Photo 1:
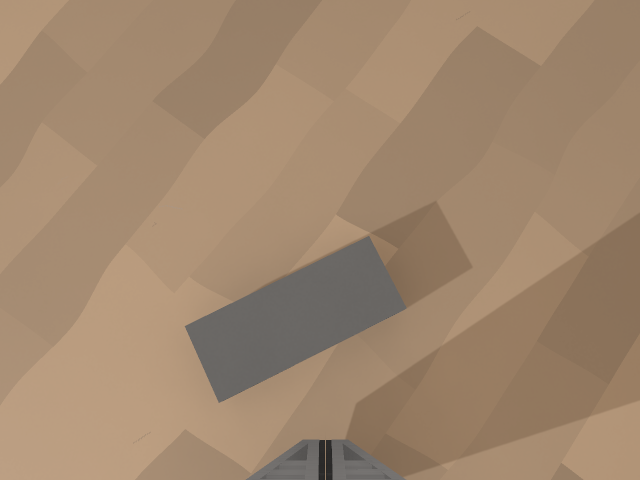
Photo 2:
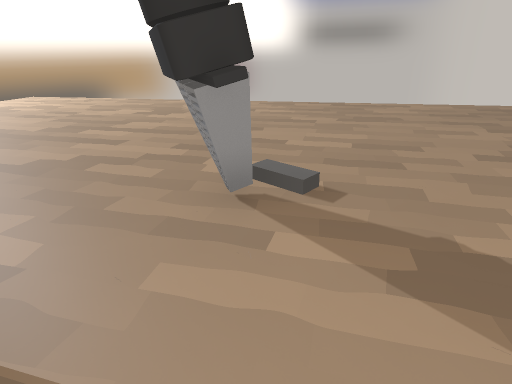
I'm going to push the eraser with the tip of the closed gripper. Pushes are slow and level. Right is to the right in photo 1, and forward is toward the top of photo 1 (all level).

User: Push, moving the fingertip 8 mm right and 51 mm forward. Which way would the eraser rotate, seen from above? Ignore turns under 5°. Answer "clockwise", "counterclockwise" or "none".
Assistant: counterclockwise
